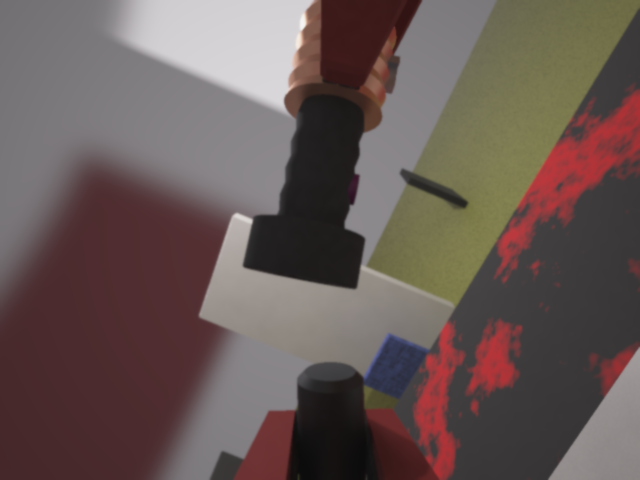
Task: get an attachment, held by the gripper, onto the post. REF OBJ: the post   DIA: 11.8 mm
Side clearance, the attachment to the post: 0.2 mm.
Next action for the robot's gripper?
Tilt the attachment's tail end 12.1° left and 9.2° toward the camera, pivoting on its leading end. Move the attachment 5 mm right and 6 mm toward the camera. Then push it straight on.
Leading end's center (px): (299, 278)
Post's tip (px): (330, 370)
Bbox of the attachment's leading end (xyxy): [242, 267, 356, 289]
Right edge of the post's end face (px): (355, 370)
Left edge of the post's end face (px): (304, 371)
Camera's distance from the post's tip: 7.0 cm
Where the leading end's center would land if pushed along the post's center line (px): (301, 360)
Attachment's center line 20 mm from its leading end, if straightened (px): (297, 173)
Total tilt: 15.2°
